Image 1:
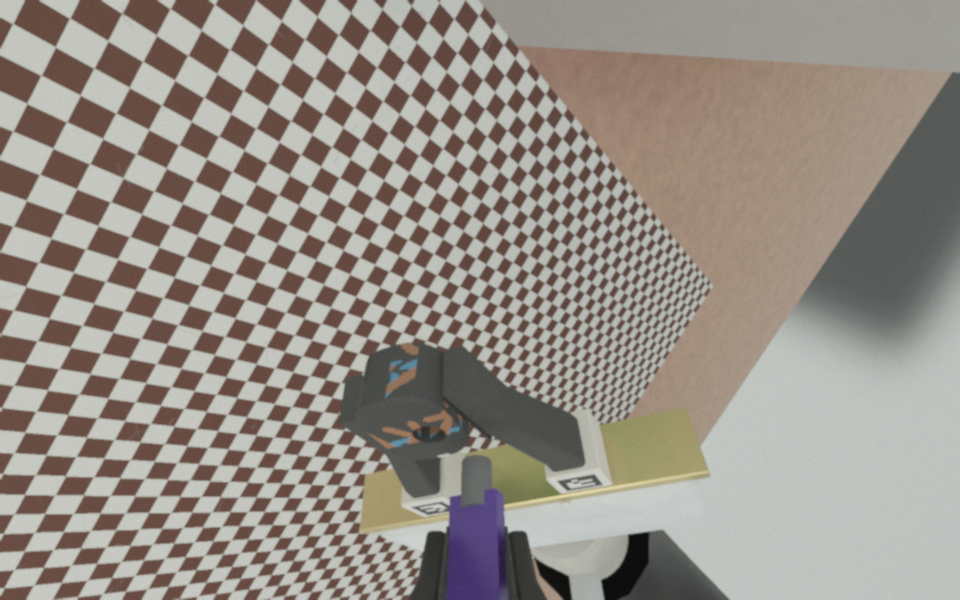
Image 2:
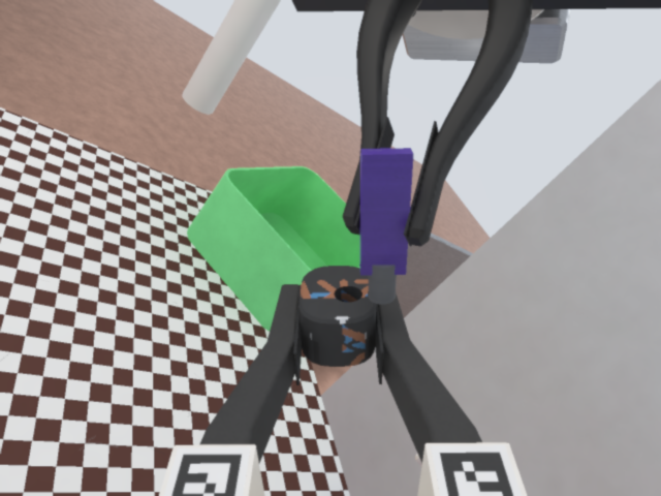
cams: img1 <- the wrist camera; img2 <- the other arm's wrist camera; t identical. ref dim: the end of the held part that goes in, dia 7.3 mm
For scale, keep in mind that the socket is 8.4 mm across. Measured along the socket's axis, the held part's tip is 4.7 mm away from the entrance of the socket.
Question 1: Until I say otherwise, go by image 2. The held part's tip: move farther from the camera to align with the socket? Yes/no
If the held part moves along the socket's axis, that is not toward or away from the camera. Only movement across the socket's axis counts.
yes

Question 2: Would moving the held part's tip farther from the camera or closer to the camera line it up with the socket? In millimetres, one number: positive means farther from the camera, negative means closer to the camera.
8

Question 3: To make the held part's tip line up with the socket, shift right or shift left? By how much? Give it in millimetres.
9 mm left

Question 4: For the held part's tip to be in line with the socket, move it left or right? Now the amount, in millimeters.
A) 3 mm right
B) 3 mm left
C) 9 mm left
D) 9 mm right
C
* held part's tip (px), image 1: [476, 461]
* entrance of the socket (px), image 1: [429, 434]
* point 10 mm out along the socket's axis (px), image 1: [426, 475]
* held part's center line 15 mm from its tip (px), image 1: [476, 527]
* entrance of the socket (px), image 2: [348, 293]
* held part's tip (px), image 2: [381, 296]
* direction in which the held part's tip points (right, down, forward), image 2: [0.03, 0.88, 0.48]
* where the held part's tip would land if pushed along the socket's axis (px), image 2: [380, 311]
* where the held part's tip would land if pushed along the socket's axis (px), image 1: [476, 442]

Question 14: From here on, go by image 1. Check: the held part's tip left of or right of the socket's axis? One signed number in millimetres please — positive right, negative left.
12

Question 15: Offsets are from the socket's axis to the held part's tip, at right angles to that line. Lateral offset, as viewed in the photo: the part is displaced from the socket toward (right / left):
Right
